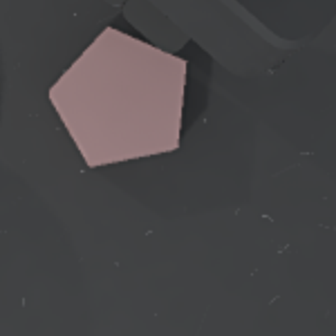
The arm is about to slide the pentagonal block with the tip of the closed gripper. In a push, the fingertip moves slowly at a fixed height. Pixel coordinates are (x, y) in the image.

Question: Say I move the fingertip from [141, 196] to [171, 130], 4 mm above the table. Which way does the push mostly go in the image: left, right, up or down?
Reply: up

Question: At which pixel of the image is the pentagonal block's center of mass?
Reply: [120, 100]

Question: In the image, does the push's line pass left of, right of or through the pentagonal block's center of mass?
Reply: Right of it

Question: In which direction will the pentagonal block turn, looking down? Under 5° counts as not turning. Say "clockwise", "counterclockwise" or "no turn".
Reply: counterclockwise
